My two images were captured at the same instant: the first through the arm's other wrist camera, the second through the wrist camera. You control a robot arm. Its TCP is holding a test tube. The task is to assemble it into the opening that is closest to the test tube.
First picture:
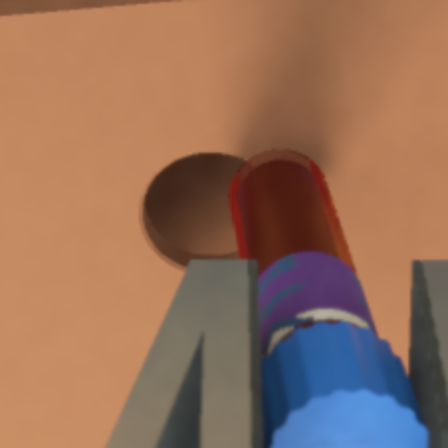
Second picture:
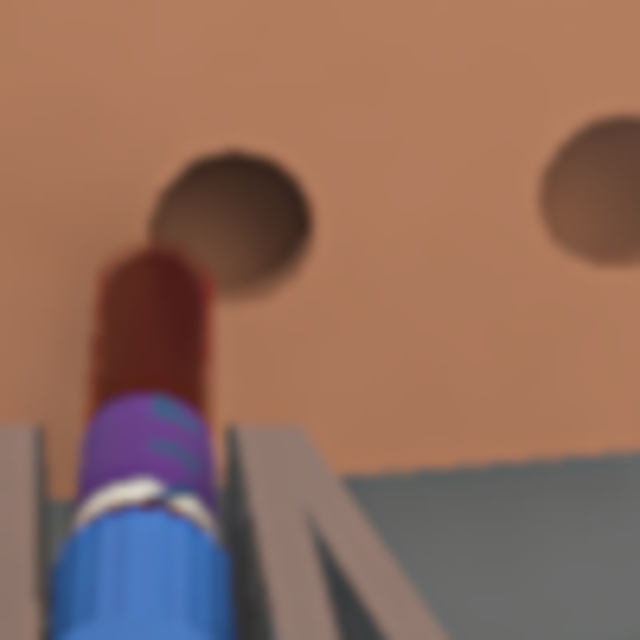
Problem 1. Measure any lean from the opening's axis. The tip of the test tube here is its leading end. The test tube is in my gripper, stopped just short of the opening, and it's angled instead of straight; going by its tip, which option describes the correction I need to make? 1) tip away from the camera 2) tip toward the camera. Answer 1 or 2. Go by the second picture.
1
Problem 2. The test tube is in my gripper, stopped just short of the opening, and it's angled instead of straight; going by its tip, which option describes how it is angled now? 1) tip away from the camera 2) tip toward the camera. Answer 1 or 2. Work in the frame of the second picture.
2
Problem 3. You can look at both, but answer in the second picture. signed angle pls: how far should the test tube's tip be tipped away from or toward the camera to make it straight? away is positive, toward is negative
+6°
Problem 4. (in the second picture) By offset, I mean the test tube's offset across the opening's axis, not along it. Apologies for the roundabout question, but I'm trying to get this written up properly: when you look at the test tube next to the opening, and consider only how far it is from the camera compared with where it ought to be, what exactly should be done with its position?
Move it closer to the camera
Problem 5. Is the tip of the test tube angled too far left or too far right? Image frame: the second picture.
Too far right
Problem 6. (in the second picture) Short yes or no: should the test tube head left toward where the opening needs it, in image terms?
No
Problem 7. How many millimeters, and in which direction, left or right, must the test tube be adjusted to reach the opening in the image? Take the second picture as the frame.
6.6 mm, right
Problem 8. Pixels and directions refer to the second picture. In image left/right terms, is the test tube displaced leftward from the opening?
Yes
